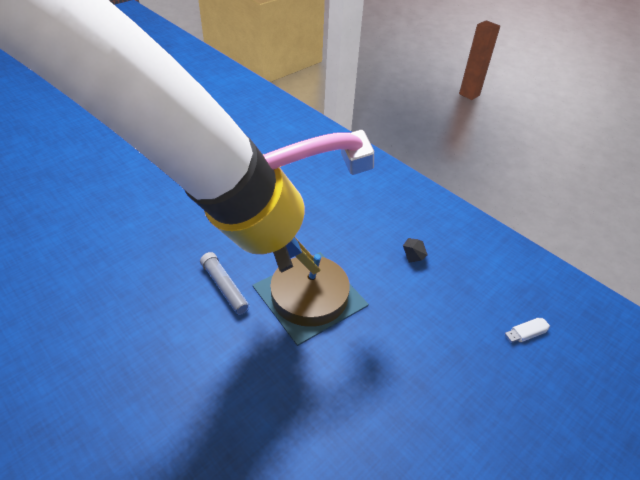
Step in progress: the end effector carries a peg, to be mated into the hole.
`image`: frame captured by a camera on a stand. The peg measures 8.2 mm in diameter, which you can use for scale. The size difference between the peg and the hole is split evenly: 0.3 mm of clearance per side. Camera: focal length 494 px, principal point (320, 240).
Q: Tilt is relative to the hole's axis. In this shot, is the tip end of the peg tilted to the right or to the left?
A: It's tilted to the left.
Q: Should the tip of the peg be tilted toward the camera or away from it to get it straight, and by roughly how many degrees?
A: Toward the camera, 8°
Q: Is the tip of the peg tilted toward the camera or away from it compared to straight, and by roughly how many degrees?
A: Away from the camera, 8°
